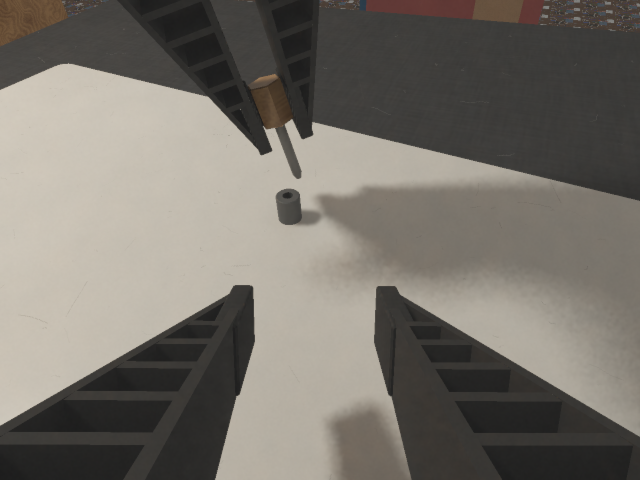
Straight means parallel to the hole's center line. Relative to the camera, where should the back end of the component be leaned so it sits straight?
Toward the camera
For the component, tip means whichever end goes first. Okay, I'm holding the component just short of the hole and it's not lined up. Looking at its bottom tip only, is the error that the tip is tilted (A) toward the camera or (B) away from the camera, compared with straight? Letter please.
A
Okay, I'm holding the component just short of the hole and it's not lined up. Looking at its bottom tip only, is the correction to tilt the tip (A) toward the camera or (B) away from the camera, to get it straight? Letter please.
B
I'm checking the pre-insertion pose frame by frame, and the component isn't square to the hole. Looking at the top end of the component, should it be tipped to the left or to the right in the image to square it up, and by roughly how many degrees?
To the right, about 13.4°
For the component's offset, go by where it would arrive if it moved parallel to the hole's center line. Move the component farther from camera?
No
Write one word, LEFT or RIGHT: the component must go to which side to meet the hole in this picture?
LEFT
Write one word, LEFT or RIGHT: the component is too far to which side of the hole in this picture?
RIGHT
